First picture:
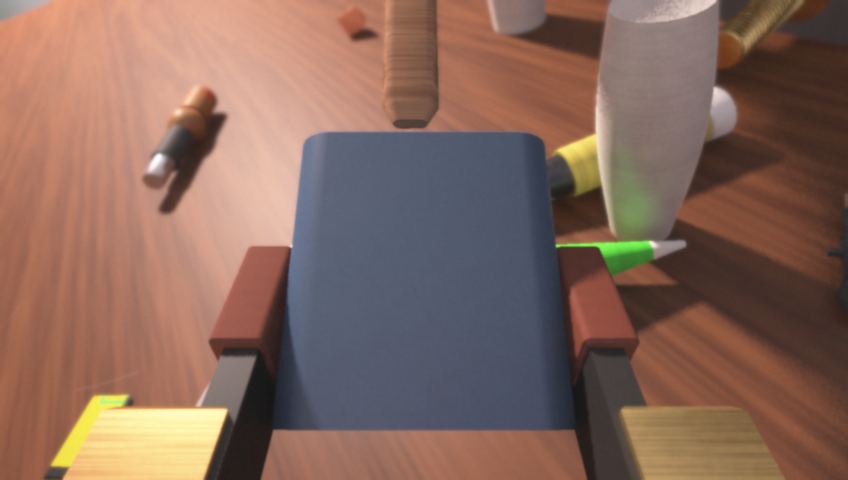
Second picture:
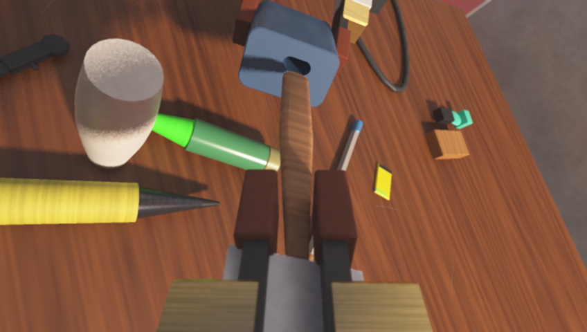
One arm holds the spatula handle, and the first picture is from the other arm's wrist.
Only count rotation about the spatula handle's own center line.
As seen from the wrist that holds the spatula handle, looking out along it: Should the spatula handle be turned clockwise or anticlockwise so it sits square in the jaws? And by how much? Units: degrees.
Anticlockwise, 19°
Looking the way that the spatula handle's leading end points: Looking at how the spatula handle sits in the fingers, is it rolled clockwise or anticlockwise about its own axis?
Clockwise
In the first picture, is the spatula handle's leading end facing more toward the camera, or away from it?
Toward
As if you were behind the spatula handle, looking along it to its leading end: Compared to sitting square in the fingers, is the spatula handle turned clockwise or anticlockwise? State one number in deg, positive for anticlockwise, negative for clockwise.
-19
